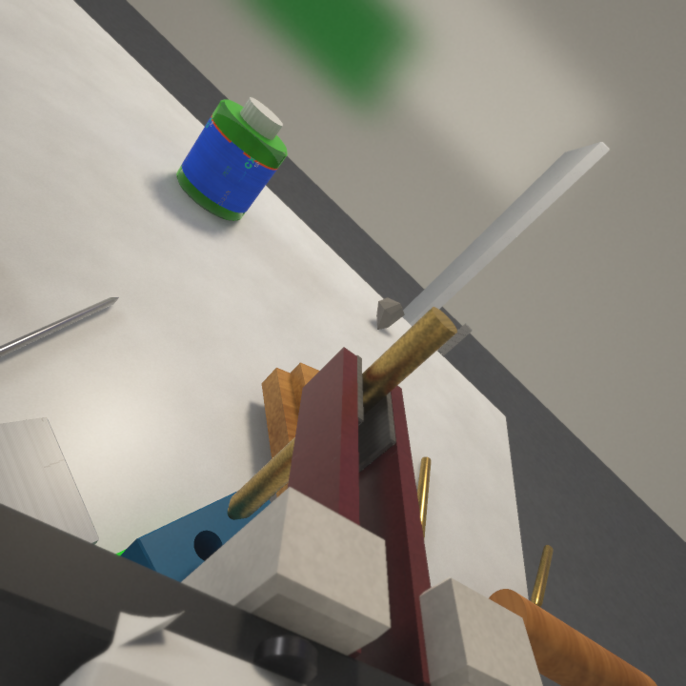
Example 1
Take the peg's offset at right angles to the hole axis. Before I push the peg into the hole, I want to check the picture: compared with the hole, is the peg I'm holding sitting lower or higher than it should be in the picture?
higher
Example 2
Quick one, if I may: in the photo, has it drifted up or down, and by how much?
Up, 2 mm
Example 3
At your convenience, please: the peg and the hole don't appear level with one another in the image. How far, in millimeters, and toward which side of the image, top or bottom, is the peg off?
Toward the top, 2 mm
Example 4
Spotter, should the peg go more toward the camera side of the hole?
Yes
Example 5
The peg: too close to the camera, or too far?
Too far
